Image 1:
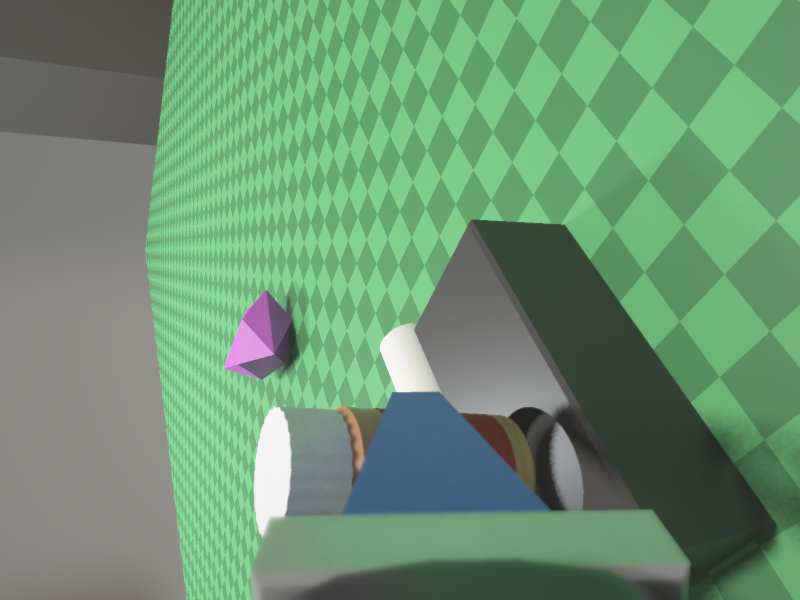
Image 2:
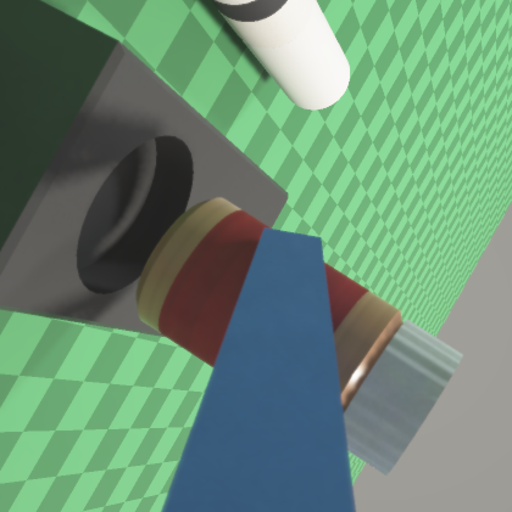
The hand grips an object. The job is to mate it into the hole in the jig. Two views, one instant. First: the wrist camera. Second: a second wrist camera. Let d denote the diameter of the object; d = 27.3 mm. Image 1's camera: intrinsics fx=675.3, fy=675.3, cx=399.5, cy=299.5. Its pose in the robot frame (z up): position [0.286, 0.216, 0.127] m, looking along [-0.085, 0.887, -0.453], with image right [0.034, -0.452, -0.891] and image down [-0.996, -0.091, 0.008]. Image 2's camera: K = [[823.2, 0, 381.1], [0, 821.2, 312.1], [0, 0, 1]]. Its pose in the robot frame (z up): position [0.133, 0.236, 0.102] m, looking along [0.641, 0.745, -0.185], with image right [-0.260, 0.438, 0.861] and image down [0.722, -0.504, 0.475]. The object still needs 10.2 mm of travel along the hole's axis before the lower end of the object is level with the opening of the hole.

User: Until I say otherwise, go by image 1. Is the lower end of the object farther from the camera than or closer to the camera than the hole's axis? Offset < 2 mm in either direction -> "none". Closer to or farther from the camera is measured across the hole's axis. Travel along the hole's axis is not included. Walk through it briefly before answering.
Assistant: Image 1: leading end at (504, 475), hole at (535, 476)
Image 2: leading end at (176, 254), hole at (139, 216)
Let g be the gap along the axis, d the offset away from image 1's camera, and s the offset downward in image 1
s ≈ -1.3 mm
In image 1 it looks 6.7 mm out along the axis: 0.8 g + 0.6 d = 6.7
In image 2 it looks 2.8 mm across the axis (down is positive): -0.92 d - 0.4 s = 2.8
Solving: g = 10.2 mm, d = -2.5 mm
=> closer
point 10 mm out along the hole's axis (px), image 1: (500, 482)
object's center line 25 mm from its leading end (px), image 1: (407, 474)
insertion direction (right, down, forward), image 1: [0.89, -0.01, 0.45]
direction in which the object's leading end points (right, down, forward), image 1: [0.90, 0.12, 0.42]
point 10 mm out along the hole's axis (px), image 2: (182, 240)
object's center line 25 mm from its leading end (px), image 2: (287, 326)
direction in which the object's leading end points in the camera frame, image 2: [-0.84, -0.54, 0.07]
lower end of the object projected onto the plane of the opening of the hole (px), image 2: (132, 229)
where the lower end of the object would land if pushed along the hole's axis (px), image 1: (540, 470)
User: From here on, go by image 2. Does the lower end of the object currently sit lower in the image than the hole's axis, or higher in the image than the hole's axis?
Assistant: lower
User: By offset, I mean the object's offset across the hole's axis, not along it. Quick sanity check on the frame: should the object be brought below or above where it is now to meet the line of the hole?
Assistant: Above
